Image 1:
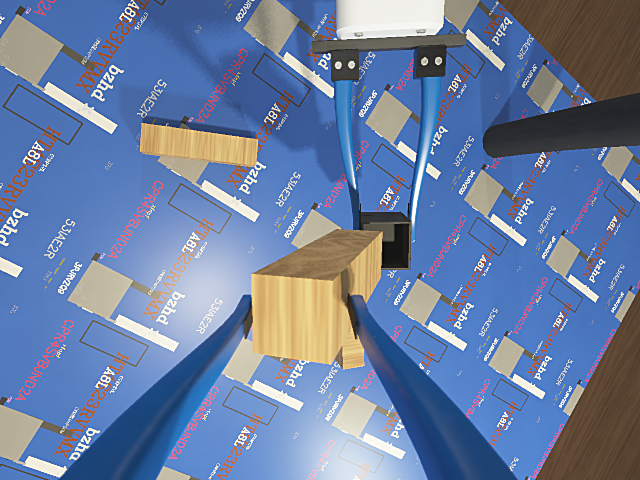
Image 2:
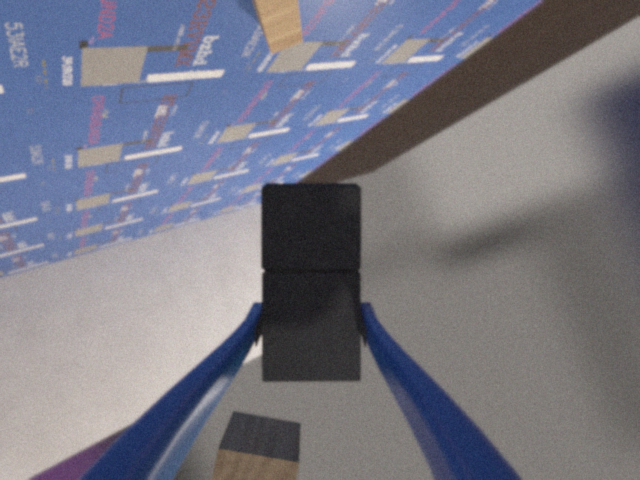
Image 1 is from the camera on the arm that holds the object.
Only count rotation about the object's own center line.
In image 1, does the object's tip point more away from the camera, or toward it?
away
